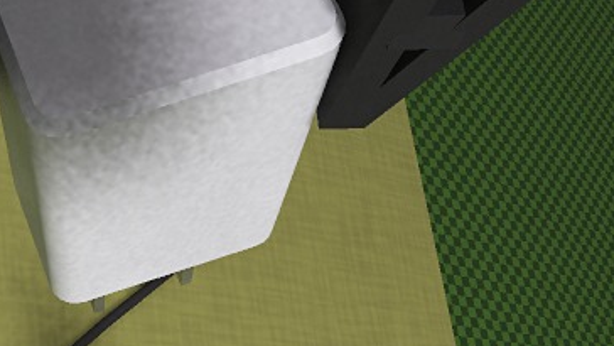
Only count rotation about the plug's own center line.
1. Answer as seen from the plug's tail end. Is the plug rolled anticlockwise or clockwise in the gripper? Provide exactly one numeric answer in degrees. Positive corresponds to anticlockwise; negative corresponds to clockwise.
17
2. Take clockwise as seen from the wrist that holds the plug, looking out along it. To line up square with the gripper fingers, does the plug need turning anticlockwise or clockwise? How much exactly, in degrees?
Clockwise, 17°
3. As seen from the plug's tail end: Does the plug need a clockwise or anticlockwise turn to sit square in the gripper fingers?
Clockwise
